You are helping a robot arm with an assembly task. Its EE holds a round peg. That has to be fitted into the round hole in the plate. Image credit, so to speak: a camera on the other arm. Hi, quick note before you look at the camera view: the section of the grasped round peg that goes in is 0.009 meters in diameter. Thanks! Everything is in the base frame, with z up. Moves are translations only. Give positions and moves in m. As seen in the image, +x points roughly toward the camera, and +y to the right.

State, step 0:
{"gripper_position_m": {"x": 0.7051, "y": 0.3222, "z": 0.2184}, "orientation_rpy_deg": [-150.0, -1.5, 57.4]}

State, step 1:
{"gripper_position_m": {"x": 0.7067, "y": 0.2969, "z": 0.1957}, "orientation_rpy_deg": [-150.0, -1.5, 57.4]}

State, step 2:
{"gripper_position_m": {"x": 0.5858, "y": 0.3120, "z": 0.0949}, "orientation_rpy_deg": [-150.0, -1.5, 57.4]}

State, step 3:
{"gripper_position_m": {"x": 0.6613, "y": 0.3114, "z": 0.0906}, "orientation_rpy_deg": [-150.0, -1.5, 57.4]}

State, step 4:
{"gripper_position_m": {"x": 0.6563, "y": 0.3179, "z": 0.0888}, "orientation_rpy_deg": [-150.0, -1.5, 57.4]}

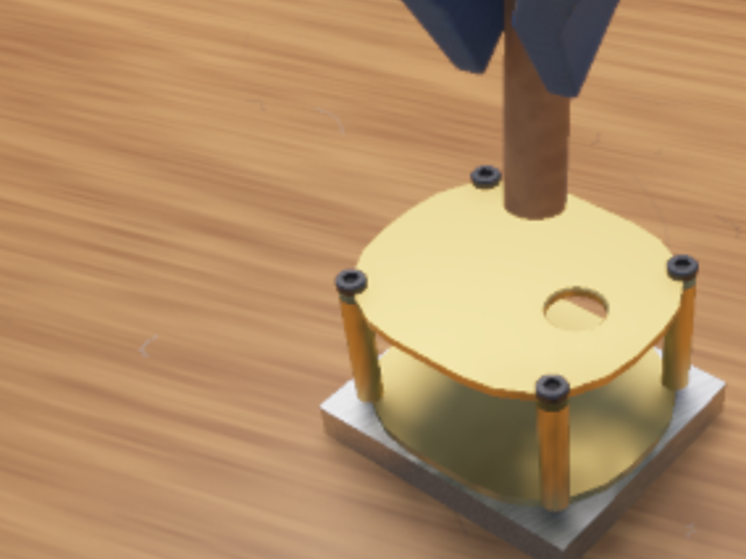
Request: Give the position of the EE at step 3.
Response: {"x": 0.6613, "y": 0.3114, "z": 0.0906}
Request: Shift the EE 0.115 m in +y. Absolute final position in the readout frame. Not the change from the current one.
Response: {"x": 0.6563, "y": 0.4329, "z": 0.0888}
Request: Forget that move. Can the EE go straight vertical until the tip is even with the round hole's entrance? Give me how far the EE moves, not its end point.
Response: {"x": 0.0000, "y": 0.0000, "z": -0.0279}
